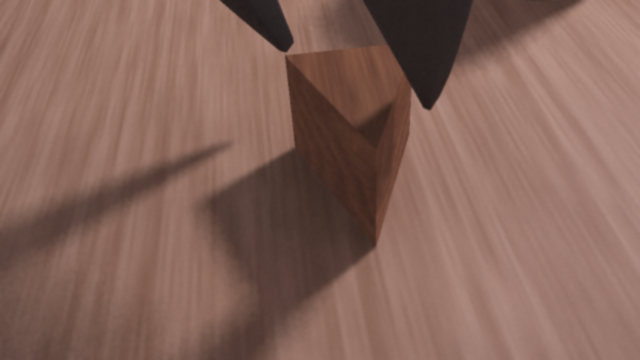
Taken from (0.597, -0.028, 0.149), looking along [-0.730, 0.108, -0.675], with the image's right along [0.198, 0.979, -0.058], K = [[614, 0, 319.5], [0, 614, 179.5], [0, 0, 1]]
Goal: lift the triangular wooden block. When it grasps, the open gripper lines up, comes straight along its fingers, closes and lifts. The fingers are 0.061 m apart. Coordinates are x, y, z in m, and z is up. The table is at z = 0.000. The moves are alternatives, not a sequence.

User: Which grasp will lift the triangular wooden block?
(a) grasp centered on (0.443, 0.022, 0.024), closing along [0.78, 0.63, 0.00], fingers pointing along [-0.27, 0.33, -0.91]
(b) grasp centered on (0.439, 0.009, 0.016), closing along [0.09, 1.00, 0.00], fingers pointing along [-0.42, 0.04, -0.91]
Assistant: (b)

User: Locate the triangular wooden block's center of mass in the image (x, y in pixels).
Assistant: (358, 127)
